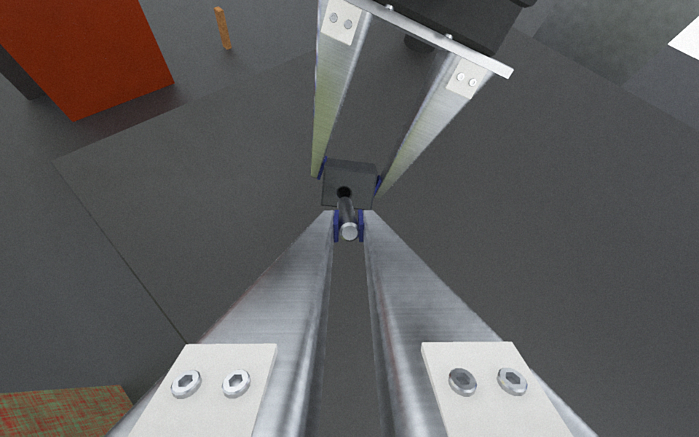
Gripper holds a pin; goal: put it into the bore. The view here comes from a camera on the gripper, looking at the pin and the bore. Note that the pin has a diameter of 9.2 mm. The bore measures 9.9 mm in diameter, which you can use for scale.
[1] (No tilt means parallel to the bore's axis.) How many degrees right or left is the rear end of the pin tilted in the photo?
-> 3° right.
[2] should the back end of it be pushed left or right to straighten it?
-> left
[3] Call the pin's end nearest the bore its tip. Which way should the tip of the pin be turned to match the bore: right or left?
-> Right
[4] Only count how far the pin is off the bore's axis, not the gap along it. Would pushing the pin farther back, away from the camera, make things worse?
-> No
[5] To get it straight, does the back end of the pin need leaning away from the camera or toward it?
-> Away from the camera
